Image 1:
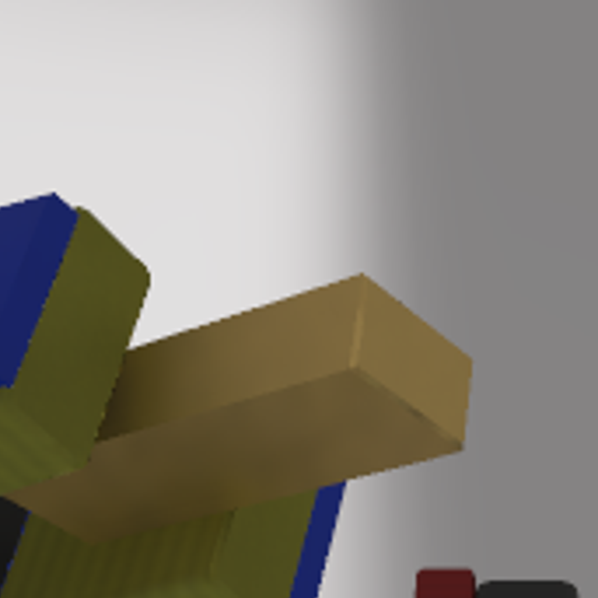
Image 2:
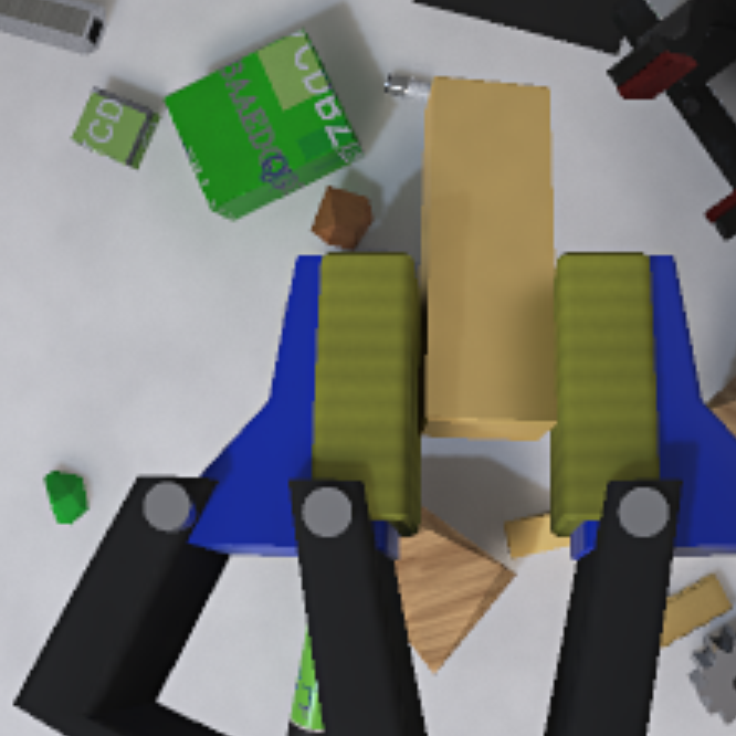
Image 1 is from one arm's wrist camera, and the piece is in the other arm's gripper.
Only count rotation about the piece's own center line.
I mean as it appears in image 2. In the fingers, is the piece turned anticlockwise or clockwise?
clockwise
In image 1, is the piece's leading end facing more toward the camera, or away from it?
toward
